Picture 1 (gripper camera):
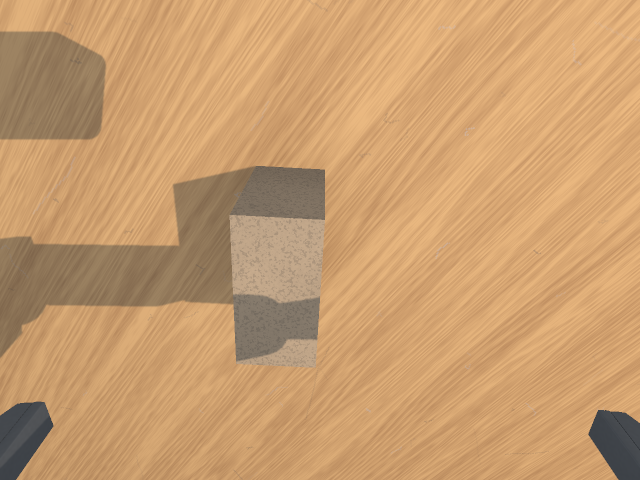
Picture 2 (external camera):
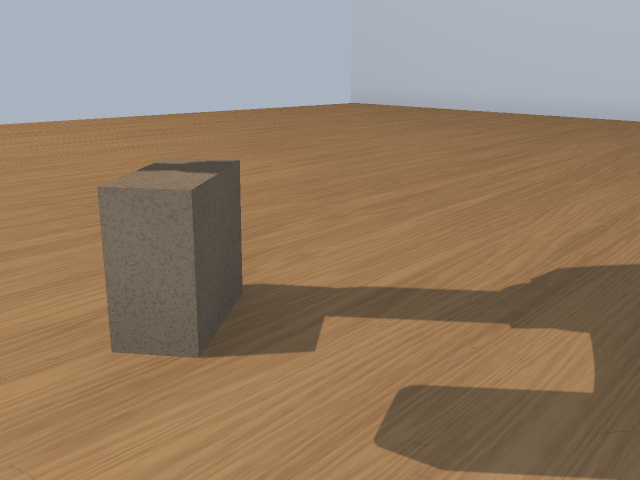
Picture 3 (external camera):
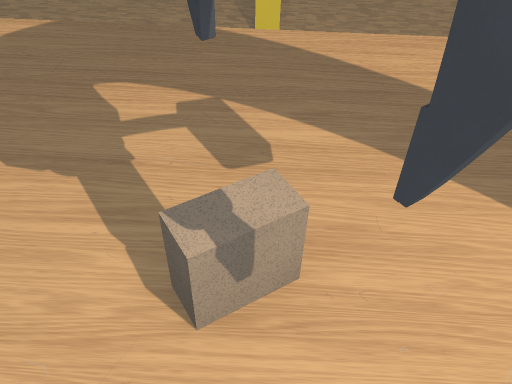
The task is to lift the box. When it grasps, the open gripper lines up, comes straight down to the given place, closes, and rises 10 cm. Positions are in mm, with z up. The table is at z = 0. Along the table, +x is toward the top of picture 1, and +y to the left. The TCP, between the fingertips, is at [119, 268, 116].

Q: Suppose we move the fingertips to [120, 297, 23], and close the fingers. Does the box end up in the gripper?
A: Yes
